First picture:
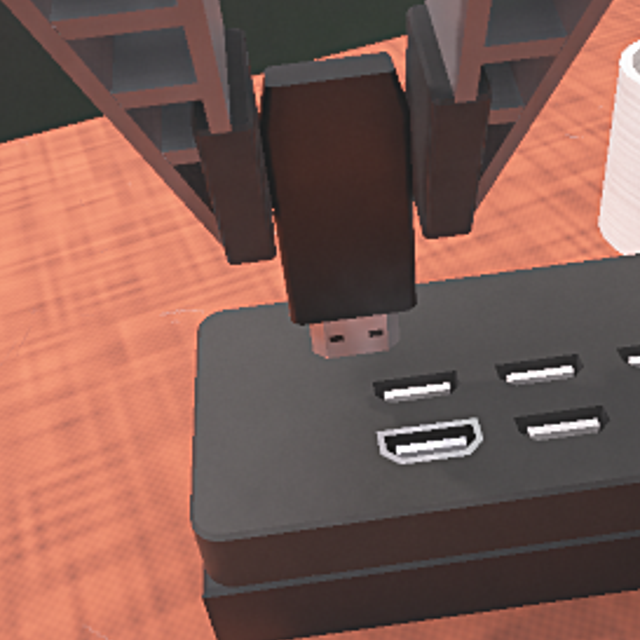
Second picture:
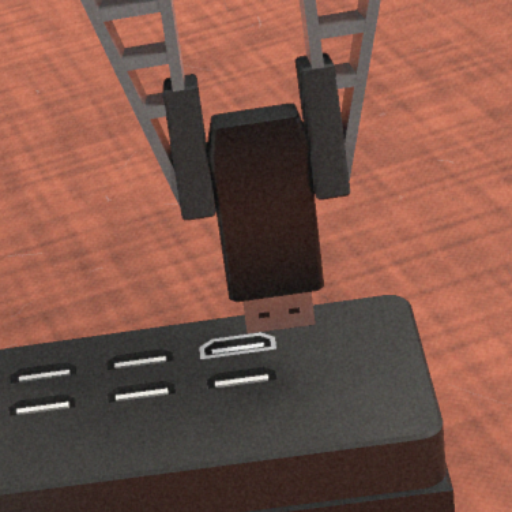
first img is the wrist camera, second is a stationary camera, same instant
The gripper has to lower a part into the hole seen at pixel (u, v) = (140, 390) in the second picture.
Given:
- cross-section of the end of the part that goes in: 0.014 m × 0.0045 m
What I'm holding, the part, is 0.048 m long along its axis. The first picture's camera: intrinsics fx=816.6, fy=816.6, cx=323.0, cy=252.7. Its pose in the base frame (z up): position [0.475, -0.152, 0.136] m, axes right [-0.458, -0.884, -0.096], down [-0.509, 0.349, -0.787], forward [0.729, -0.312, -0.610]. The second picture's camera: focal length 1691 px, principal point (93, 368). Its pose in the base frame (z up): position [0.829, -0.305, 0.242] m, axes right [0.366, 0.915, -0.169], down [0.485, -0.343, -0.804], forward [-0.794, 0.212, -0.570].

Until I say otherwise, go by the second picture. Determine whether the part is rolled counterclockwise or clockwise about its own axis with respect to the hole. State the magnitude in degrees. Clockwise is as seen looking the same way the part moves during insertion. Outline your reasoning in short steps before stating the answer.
Across its tip, its midline runs from (246, 328) to (314, 319)
Matched to the hole, that would run from (246, 328) to (314, 319)
So it's rolled about 0°
Final answer: 0 degrees
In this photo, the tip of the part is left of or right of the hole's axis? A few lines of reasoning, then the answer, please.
Tip at (280, 324), hole at (140, 390)
Gap along the axis ≈ 11.9 mm
Pushed straight in, it lands at (286, 370)
Its miss has a component of 146.9 px right
Scale that way ≈ 4.74 px/mm
Offset = 146.9 / 4.74 = 31.0 mm
Final answer: right
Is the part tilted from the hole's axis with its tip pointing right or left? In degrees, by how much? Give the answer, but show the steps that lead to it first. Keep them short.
Tip at (280, 324)
30 mm back along its center line: (264, 198)
If it were straight, that would be at (264, 198)
The difference has a component of 0.1 px right
At about 5.12 px/mm, that's 0.1 / 5.12 = 0.0 mm
Its top leans asin(0.0 / 30) = 0° that way
Final answer: 0 degrees
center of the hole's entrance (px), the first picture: (540, 370)
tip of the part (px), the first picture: (356, 345)
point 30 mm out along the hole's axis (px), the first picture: (554, 229)
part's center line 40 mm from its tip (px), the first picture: (334, 127)
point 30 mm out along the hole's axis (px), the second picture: (118, 272)
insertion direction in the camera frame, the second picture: [0.17, 0.80, 0.57]
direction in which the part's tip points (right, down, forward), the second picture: [0.17, 0.80, 0.57]
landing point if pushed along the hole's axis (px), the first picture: (361, 395)
